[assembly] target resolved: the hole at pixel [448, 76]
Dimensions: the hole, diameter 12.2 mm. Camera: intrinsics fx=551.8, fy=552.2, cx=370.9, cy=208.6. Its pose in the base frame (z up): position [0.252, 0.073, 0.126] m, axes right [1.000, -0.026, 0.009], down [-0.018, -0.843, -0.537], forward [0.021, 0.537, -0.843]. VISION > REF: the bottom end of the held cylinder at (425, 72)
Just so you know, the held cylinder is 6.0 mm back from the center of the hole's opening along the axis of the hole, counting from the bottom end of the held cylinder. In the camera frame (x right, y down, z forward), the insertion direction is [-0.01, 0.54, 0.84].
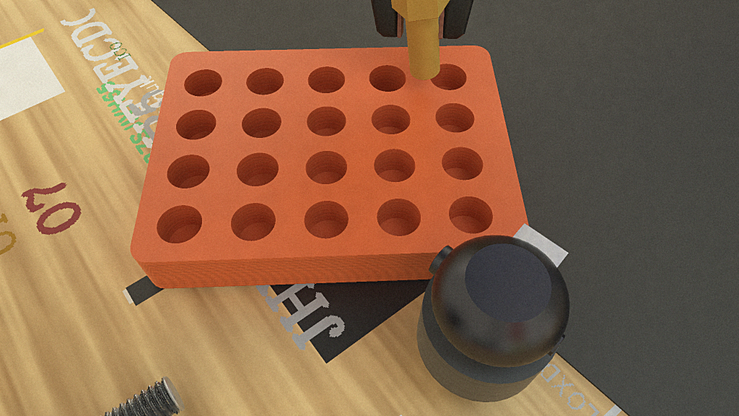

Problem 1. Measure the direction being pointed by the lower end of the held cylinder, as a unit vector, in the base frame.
[0.13, -0.02, -0.99]
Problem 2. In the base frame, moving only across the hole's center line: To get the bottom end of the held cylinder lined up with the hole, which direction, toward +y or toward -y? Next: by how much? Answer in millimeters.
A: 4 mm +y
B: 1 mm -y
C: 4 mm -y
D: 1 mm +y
A
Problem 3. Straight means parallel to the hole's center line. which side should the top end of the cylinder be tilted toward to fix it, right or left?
right
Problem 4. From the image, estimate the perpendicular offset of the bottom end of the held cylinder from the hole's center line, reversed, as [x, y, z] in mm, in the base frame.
[8.5, 4.2, 0.0]
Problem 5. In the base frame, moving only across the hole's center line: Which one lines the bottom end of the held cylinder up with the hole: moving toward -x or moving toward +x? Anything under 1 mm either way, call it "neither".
+x
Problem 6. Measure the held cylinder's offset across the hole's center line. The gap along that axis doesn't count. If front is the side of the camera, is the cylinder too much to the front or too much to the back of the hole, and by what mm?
Too much to the front, 6 mm.
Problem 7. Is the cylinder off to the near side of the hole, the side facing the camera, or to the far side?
near
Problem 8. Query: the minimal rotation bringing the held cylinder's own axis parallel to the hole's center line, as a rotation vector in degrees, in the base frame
[1, 8, 0]
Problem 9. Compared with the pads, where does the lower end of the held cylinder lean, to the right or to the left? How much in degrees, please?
right, 3°
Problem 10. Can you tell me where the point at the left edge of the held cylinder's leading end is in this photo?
(414, 72)
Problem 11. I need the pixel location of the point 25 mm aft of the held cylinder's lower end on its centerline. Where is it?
(421, 5)
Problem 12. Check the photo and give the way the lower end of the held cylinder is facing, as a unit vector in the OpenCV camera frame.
[0.13, 0.55, 0.83]
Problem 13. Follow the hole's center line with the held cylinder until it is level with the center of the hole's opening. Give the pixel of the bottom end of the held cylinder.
(423, 86)
